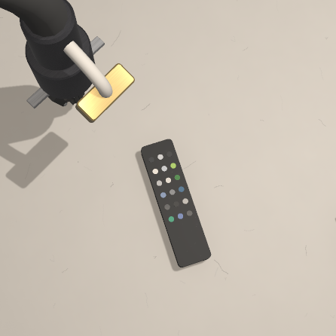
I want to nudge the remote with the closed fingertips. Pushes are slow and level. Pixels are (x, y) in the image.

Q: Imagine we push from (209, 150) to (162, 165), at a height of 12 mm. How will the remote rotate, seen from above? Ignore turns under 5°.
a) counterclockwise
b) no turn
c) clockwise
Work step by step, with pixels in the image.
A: In the image, it goes mostly left.
The center of mass is at (175, 202).
The push's line passes above the center of mass.
Pushing left, above the center of mass, turns it counterclockwise.
Answer: a
